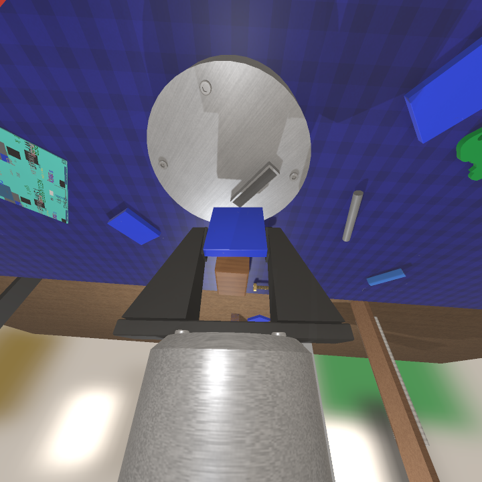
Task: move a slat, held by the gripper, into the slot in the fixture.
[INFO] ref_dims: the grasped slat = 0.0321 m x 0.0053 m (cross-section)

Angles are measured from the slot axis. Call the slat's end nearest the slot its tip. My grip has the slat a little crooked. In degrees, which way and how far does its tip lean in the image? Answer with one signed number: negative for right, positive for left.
1.6°

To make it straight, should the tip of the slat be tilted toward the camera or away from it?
The tip should be tilted 7.3° toward the camera.

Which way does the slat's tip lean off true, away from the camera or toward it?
Away

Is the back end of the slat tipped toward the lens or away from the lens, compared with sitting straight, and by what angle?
Toward the lens, 7.3°

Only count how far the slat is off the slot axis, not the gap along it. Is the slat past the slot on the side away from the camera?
Yes

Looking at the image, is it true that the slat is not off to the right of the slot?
Yes

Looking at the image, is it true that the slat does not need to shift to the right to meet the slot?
No

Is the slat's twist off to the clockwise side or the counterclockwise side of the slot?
clockwise

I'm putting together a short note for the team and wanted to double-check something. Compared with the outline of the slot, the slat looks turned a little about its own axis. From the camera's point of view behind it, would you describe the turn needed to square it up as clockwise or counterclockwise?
Counterclockwise
